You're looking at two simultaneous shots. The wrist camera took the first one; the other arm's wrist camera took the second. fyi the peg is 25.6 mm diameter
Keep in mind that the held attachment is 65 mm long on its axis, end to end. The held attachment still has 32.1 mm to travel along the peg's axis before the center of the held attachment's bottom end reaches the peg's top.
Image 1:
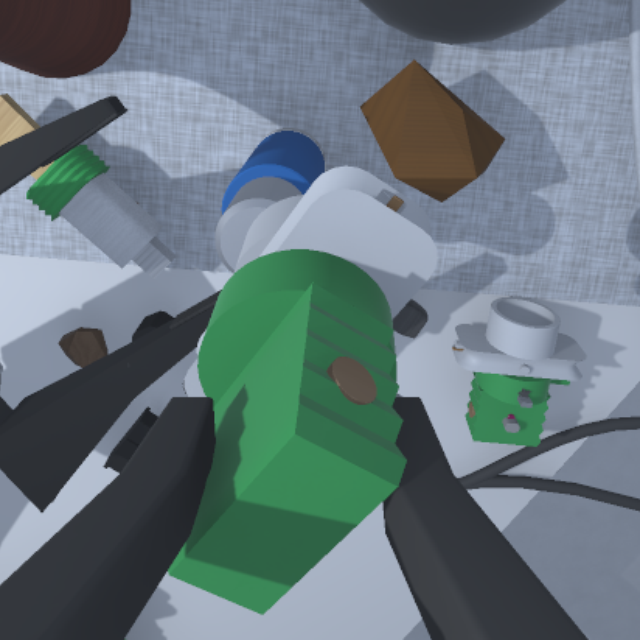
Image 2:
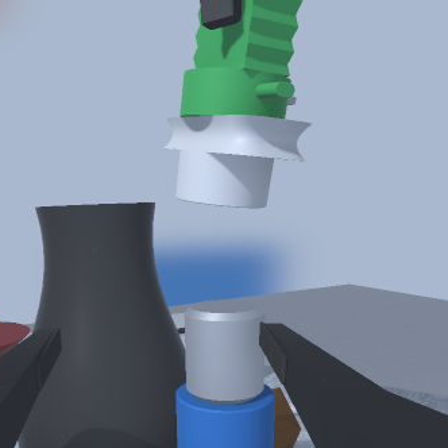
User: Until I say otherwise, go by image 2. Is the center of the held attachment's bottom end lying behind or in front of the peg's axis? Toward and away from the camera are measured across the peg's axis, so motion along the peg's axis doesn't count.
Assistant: behind

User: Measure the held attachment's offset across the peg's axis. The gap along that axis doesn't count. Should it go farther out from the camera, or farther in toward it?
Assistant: Farther in toward the camera, 19 mm.
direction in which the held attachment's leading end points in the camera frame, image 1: [0.02, -0.41, 0.91]
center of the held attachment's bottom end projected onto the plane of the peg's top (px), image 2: [220, 295]
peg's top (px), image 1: [258, 243]
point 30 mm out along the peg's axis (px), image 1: [240, 289]

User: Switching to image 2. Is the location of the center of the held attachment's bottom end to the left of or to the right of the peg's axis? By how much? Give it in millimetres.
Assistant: 1 mm left

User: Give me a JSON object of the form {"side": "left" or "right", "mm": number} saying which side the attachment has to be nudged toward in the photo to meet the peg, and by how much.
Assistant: {"side": "right", "mm": 1}
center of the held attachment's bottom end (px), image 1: [312, 255]
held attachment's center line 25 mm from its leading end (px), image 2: [231, 121]
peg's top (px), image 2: [224, 306]

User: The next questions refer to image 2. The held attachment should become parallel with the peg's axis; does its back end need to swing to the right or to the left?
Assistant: left

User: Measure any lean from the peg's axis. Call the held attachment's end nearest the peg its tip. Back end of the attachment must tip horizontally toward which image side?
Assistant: Left
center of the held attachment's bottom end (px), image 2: [220, 201]
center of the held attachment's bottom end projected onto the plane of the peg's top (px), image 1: [317, 212]

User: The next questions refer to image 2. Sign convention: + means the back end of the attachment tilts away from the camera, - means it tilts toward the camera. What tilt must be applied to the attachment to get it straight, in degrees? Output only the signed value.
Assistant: +5.1

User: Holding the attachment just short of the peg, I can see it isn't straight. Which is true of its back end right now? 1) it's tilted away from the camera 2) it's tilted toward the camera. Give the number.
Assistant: 2
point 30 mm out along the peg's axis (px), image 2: [224, 208]
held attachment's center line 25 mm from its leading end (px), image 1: [303, 326]
